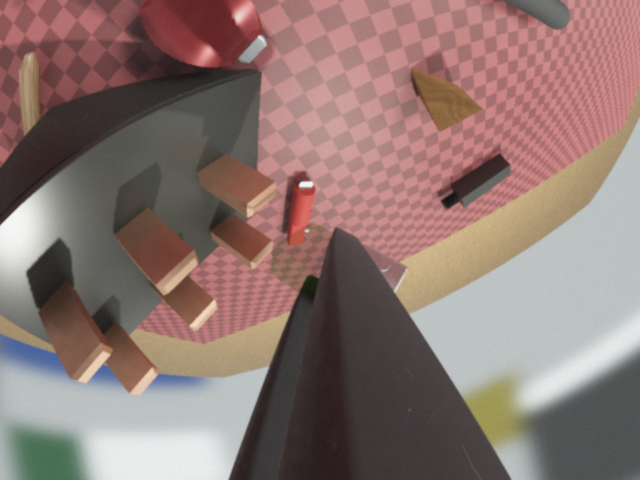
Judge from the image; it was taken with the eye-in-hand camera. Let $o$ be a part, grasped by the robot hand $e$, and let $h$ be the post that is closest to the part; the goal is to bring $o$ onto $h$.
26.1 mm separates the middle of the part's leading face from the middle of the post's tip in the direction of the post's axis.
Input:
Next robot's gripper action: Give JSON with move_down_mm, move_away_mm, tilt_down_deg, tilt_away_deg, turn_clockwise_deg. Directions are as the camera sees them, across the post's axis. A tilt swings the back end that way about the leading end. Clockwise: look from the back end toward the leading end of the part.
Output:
{"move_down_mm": -11.9, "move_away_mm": 2.0, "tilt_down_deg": 2, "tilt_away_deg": 9, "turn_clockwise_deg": -14}
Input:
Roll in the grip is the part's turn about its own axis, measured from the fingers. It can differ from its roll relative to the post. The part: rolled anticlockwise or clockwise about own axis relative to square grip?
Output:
anticlockwise
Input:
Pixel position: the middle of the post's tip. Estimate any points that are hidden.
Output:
[264, 201]
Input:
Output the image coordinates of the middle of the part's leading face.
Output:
[291, 246]
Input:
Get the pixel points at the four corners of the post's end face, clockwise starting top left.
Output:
[252, 207], [276, 187], [275, 195], [252, 214]
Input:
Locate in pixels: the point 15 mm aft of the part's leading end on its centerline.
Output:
[317, 262]
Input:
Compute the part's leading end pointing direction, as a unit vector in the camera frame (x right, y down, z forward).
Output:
[-0.82, -0.44, 0.36]
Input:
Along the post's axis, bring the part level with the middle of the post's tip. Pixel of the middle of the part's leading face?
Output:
[250, 219]
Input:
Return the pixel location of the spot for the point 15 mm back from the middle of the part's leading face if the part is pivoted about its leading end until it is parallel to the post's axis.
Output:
[318, 263]
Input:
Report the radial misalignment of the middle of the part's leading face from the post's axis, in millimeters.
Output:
12.1 mm
